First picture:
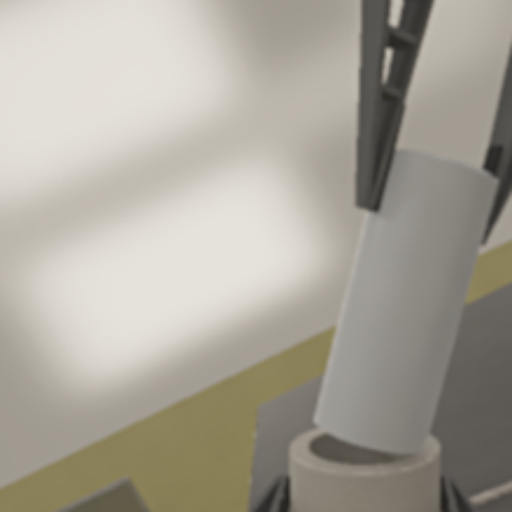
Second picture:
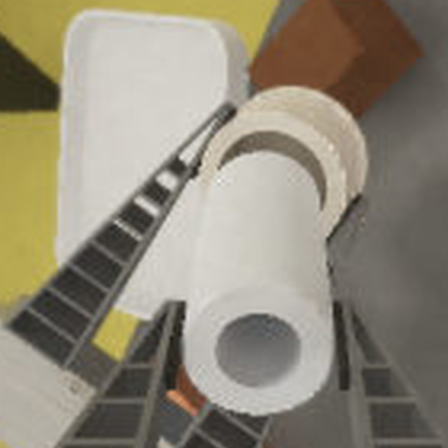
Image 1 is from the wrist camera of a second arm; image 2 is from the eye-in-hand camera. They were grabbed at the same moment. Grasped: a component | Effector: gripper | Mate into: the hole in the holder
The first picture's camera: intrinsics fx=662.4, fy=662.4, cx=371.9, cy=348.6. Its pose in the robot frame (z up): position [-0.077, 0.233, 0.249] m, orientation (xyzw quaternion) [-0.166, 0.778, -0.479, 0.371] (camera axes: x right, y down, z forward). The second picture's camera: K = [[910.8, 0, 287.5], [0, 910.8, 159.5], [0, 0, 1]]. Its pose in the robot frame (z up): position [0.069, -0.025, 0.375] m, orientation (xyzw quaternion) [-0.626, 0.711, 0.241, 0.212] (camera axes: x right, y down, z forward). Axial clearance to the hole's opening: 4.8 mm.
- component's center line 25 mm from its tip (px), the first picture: (393, 344)
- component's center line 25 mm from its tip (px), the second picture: (262, 245)

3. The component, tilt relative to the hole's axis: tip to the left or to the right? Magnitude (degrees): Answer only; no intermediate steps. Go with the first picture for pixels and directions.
left, 15°

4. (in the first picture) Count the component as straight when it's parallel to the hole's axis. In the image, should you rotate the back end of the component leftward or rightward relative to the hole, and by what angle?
Leftward, 15°

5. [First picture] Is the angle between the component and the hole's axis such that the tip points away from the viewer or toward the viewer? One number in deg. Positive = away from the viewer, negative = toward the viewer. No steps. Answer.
-4

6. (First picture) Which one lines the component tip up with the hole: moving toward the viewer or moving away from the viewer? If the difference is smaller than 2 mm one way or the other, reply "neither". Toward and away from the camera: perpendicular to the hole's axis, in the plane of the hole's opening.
away

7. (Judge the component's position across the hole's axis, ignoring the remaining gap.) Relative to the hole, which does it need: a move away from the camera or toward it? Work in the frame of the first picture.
away
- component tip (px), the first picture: (369, 432)
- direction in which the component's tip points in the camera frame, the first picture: [-0.25, 0.96, 0.12]
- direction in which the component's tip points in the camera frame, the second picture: [-0.01, -0.35, 0.94]
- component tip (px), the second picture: (263, 205)
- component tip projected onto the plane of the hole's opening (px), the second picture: (267, 199)

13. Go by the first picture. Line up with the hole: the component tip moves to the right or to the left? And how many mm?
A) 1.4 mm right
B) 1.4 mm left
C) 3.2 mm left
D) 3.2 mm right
B

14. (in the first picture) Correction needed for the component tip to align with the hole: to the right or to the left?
left
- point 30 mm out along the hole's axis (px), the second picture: (239, 222)
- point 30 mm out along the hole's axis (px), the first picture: (363, 338)
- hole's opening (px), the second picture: (270, 186)
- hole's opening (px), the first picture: (364, 444)
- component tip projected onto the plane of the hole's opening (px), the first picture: (369, 449)
